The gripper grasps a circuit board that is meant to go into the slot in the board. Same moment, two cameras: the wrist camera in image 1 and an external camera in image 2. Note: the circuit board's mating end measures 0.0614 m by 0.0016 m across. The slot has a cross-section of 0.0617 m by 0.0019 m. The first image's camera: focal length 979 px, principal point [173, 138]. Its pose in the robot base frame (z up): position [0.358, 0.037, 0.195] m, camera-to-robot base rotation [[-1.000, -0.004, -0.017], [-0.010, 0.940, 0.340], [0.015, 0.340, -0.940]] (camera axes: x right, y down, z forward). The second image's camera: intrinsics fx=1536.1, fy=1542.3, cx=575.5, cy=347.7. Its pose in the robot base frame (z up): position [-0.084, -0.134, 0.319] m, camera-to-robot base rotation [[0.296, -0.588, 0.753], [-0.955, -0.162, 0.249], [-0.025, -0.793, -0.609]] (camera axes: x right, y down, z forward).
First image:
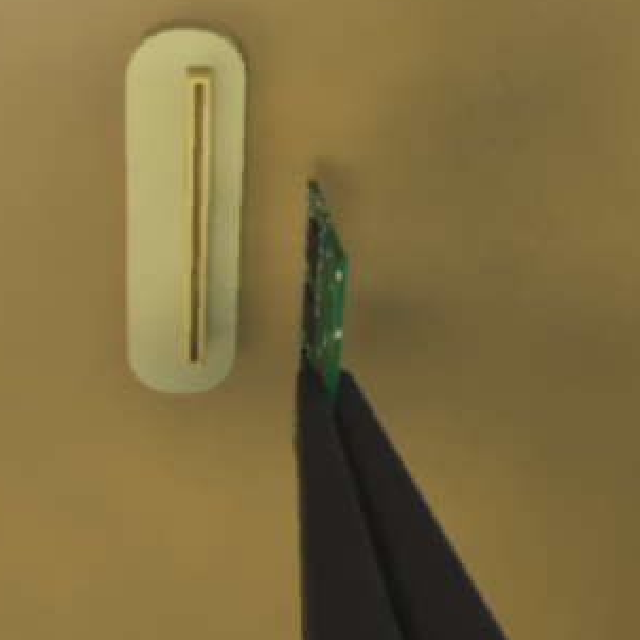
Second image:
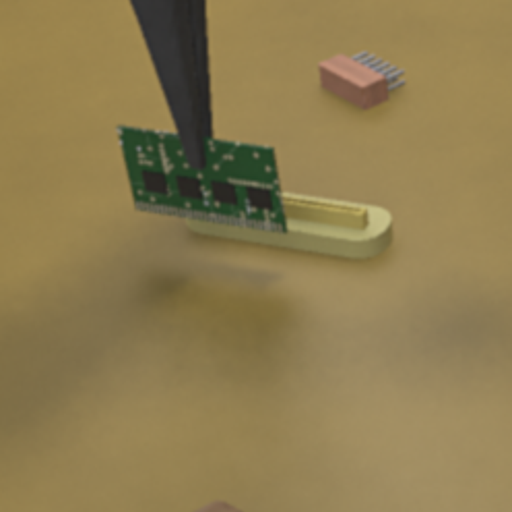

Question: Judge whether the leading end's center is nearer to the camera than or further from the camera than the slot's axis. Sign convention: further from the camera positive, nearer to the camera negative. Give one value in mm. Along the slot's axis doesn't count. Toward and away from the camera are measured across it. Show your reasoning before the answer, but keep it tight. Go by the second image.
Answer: The second image: leading end at [211, 221], slot at [285, 199]
The first image: leading end at [302, 316], slot at [196, 229]
Let g be the gap along the axis, d the offset away from the second image's camera, and s the offset to the right in the second image
s ≈ -28.2 mm
In the second image it looks -4.0 mm out along the axis: 0.86 g + 0.52 d + 0.01 s = -4.0
In the first image it looks 20.5 mm across the axis (right is positive): -0.89 d - 0.45 s = 20.5
Solving: g = 1.0 mm, d = -8.8 mm
Answer: -8.8

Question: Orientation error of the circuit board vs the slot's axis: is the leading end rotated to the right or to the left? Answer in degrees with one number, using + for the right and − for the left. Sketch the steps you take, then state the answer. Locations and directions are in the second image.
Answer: Leading end at [211, 221]
20 mm back along its center line: [201, 173]
If it were straight, that would be at [201, 173]
The difference has a component of 0.0 px to the left
At about 2.86 px/mm, that's 0.0 / 2.86 = 0.0 mm
Its back end leans asin(0.0 / 20) = 0° that way
Answer: 0

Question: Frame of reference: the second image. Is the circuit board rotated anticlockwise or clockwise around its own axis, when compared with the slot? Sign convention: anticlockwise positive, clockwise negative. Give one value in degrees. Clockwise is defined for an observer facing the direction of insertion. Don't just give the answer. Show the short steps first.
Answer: Across its leading end, its midline runs from [139, 209] to [284, 232]
Matched to the slot, that would run from [139, 209] to [284, 232]
So it's rolled about 0°
Answer: 0

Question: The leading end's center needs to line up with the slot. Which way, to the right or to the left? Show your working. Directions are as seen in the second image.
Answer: Leading end at [211, 221], slot at [285, 199]
Gap along the axis ≈ 1.0 mm
Pushed straight in, it lands at [211, 223]
Its miss has a component of 77.6 px to the left
Scale that way ≈ 2.75 px/mm
Offset = 77.6 / 2.75 = 28.2 mm
Answer: Right
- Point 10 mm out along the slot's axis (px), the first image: [198, 252]
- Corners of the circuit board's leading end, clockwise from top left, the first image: [307, 184], [315, 184], [299, 436], [291, 436]
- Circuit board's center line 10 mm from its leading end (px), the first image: [309, 342]
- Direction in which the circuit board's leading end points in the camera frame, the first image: [-0.01, -0.34, 0.94]
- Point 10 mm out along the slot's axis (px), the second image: [282, 175]
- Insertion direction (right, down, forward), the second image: [0.02, 0.79, 0.61]
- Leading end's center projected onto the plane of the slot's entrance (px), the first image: [302, 314]
